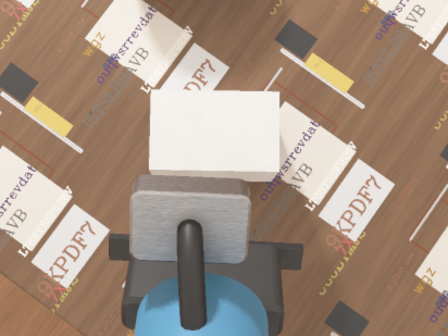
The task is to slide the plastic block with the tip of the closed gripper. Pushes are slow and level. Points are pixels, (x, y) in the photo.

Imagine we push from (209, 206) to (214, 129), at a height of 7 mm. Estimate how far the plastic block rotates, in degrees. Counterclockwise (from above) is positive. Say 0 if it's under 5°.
0
